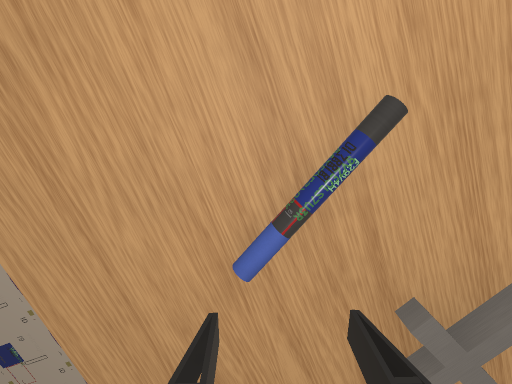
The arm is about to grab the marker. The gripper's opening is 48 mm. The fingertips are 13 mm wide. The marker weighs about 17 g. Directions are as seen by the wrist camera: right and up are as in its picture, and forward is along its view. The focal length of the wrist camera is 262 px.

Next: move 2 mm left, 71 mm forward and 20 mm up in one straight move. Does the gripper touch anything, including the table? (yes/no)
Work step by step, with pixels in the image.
Path of the gripper's tip: [284, 326] to [269, 238]
Height above the table: 84 mm to 11 mm
Nothing is in the way.
Answer: no

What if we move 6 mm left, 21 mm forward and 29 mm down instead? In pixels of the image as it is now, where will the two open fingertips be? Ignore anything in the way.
[211, 367] and [318, 365]

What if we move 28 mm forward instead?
[227, 296] and [327, 294]

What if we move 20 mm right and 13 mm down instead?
[273, 361] and [402, 358]

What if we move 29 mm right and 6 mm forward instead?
[295, 319] and [416, 317]

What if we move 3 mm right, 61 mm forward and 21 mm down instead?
[238, 310] and [317, 308]

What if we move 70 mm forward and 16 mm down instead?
[234, 294] and [309, 293]

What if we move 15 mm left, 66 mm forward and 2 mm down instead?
[210, 275] and [287, 274]
